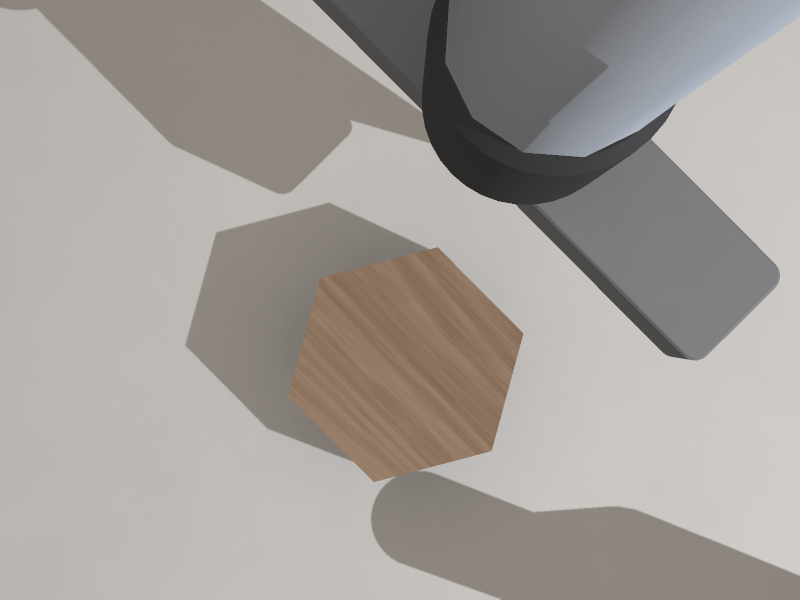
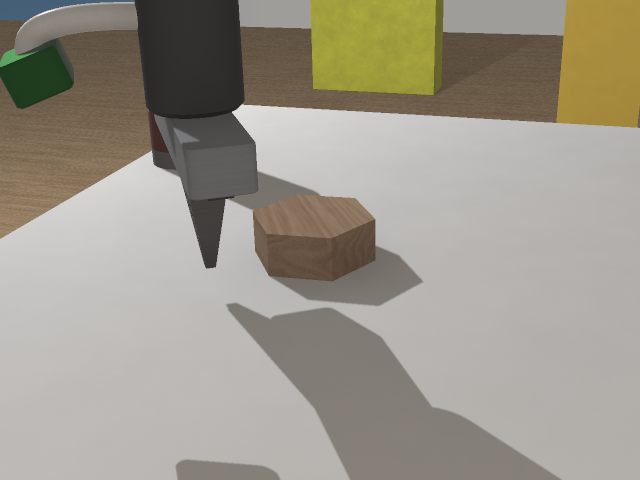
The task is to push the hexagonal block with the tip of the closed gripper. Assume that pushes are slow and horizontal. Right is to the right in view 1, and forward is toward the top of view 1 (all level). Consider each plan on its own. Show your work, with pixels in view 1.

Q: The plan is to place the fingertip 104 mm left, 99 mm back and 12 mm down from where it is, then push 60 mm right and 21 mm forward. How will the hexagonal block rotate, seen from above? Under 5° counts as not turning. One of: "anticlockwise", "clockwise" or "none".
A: Center of mass: [405, 362]
Path: [197, 437] to [366, 377]
Looking along the push, its line passes 1 mm right of the center of mass.
That leaves almost no lever to turn it.
Answer: none

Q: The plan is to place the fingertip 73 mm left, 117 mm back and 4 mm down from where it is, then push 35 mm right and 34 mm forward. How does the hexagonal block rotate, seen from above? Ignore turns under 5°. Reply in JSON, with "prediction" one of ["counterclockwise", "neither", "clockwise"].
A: Center of mass: [405, 362]
Path: [282, 492] to [382, 392]
Looking along the push, its line passes 2 mm right of the center of mass.
That leaves almost no lever to turn it.
Answer: {"prediction": "neither"}

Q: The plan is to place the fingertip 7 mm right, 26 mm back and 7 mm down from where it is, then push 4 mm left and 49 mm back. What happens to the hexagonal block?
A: Center of mass: [405, 362]
Path: [512, 229] to [499, 369]
Looking along the push, its line passes 33 mm left of the center of mass.
Pushing on the left turns it clockwise.
Answer: It slides, and turns clockwise by about 25° (seen from above).

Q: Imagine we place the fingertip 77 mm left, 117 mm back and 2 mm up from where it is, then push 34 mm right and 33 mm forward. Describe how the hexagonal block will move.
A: Center of mass: [405, 362]
Path: [270, 494] to [369, 396]
Looking along the push, its line passes 1 mm left of the center of mass.
That leaves almost no lever to turn it.
Answer: It slides along with almost no turn.

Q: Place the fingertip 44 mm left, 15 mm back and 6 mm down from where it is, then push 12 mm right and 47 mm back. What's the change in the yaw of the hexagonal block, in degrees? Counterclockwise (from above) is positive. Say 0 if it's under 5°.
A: Center of mass: [405, 362]
Path: [367, 197] to [403, 333]
Looking along the push, its line passes 2 mm left of the center of mass.
That leaves almost no lever to turn it.
Answer: 0

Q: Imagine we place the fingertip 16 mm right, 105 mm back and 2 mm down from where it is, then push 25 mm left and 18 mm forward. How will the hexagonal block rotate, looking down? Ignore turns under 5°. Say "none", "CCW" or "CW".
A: Center of mass: [405, 362]
Path: [542, 459] to [468, 405]
Looking along the push, its line passes 1 mm right of the center of mass.
That leaves almost no lever to turn it.
Answer: none

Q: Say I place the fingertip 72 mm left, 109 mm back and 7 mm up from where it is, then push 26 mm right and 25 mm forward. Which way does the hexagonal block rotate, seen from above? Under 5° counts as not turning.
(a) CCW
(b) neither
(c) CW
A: Center of mass: [405, 362]
Path: [283, 475] to [359, 399]
Looking along the push, its line passes 2 mm left of the center of mass.
That leaves almost no lever to turn it.
Answer: b
